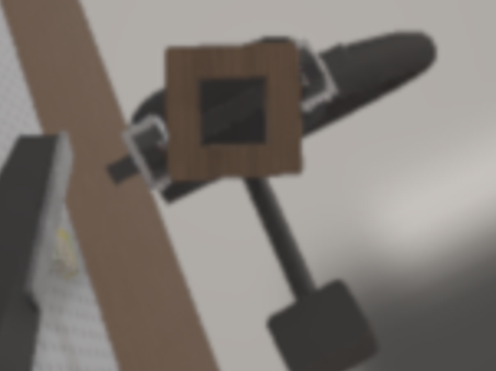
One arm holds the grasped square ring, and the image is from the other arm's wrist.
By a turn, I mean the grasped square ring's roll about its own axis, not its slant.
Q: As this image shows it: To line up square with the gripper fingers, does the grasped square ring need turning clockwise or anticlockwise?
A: anticlockwise
